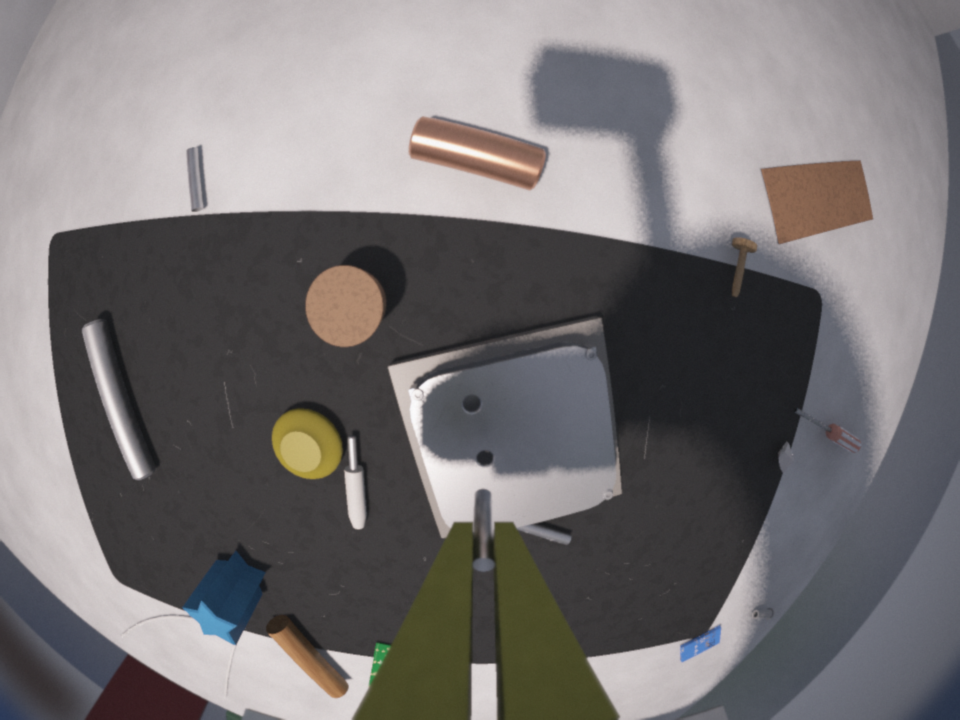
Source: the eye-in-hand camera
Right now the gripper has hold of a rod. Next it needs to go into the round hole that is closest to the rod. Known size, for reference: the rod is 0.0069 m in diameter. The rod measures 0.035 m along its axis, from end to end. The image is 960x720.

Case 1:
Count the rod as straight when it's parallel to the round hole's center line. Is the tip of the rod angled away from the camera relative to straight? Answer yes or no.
no

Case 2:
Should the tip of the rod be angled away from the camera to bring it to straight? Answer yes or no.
yes

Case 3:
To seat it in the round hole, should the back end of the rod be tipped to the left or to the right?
right

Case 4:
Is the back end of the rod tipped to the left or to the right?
left
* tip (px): (482, 495)
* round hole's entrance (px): (485, 458)
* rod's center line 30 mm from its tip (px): (483, 553)
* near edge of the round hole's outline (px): (484, 451)
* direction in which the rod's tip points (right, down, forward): [0.00, -0.36, 0.93]
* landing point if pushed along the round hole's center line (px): (478, 462)
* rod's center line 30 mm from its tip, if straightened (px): (489, 543)
